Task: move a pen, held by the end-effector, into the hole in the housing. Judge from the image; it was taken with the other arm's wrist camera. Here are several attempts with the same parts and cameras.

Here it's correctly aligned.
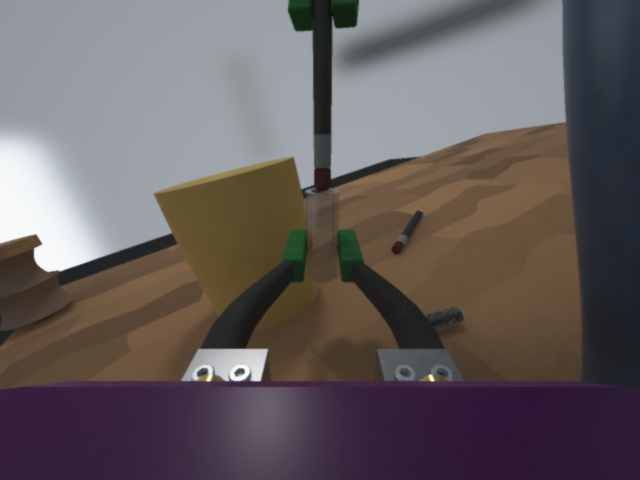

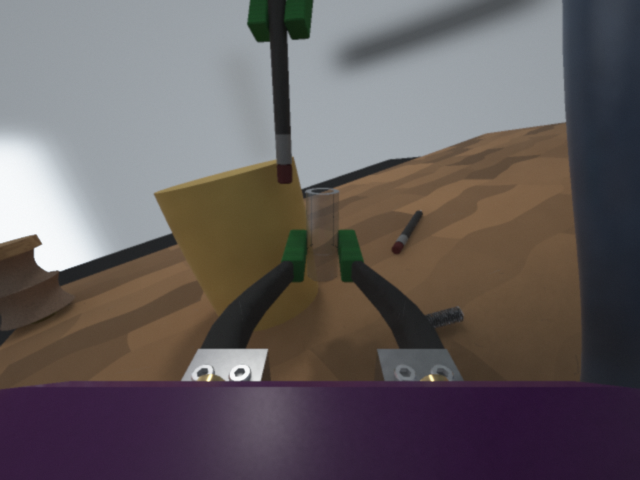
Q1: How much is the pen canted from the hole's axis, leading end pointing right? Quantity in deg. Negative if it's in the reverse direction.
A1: 0
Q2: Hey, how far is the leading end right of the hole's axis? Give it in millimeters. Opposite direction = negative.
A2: -19.0
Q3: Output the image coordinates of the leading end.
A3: (285, 183)
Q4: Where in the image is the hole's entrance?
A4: (322, 191)
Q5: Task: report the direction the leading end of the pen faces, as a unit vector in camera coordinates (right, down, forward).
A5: [0.00, 0.94, 0.34]

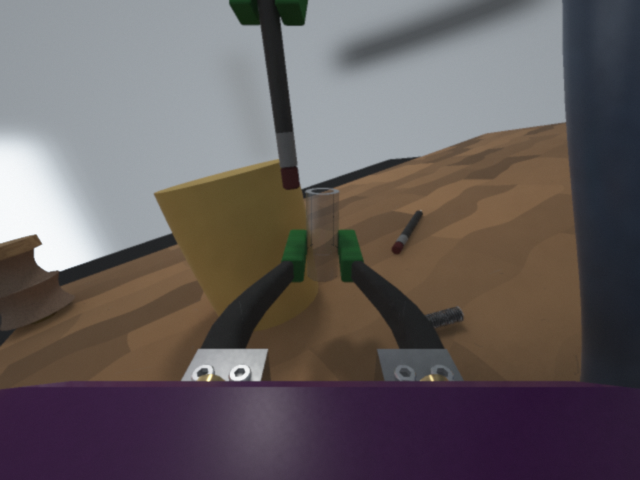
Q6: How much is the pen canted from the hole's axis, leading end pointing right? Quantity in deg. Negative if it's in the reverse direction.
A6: +5
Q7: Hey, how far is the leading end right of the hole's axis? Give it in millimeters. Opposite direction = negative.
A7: -14.7
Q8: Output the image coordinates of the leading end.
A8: (291, 188)
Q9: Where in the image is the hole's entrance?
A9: (322, 191)
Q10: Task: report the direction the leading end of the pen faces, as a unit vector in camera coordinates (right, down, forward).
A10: [0.09, 0.95, 0.31]

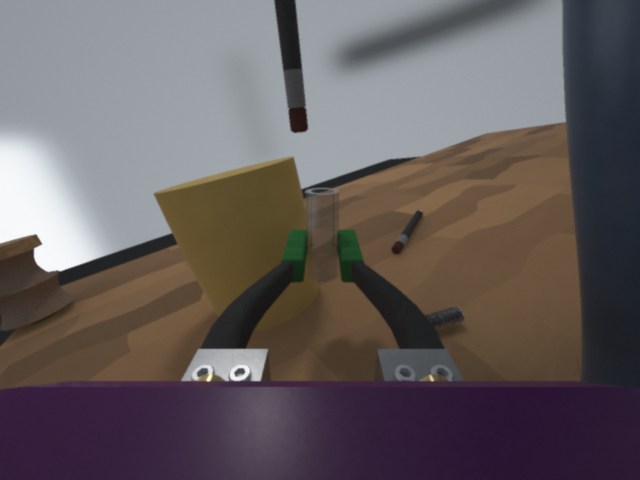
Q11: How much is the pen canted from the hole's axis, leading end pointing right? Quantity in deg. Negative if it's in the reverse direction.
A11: +5
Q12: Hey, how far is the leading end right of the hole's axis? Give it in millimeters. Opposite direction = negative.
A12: -10.5
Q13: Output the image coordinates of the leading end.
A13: (299, 131)
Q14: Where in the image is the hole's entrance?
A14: (322, 191)
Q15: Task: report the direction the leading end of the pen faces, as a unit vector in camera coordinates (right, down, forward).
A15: [0.08, 0.89, 0.45]

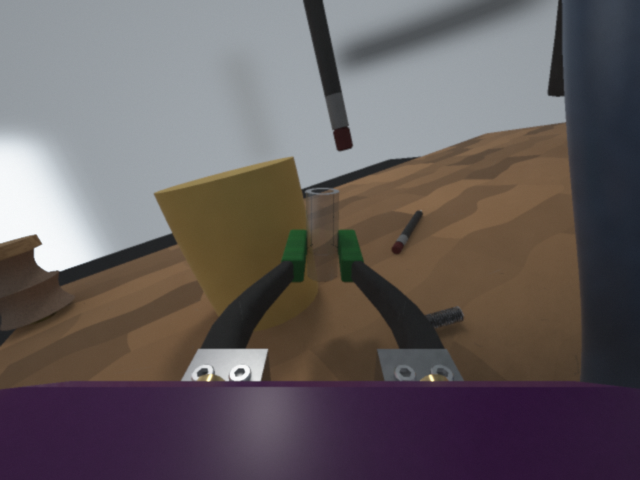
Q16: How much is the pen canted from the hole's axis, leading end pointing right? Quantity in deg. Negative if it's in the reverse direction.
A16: +14
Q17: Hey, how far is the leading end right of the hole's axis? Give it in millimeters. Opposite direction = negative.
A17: +10.9
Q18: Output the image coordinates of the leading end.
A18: (345, 150)
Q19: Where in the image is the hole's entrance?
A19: (322, 191)
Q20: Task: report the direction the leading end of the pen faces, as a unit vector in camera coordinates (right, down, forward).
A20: [0.25, 0.93, 0.29]

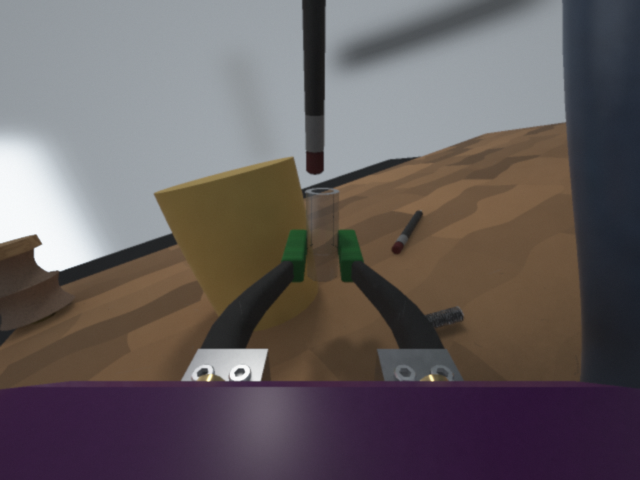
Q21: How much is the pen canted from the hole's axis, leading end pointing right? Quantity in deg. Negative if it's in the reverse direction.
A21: 0
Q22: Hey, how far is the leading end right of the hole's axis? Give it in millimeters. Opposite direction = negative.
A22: -3.5
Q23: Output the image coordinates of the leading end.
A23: (315, 172)
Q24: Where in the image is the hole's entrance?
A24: (322, 191)
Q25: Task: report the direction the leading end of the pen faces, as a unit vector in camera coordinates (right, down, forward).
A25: [-0.01, 0.85, 0.53]

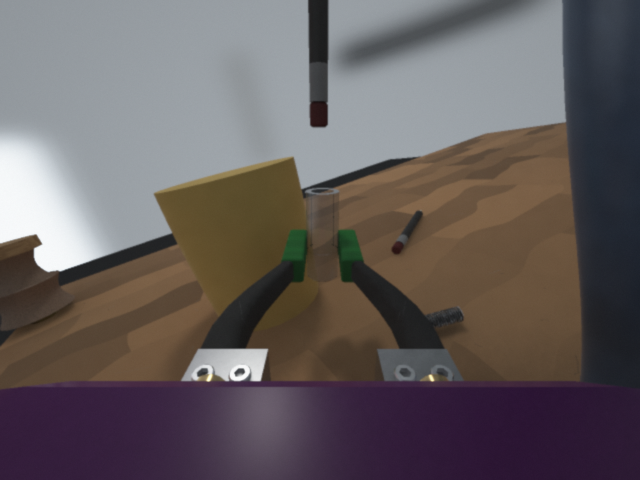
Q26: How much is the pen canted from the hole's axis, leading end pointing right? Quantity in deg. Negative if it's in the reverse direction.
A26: 0
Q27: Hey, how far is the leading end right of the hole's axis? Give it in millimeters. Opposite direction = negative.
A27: -1.7
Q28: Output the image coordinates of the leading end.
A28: (318, 127)
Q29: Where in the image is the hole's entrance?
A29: (322, 191)
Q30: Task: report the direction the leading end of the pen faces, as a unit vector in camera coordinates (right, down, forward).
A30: [0.00, 0.94, 0.34]
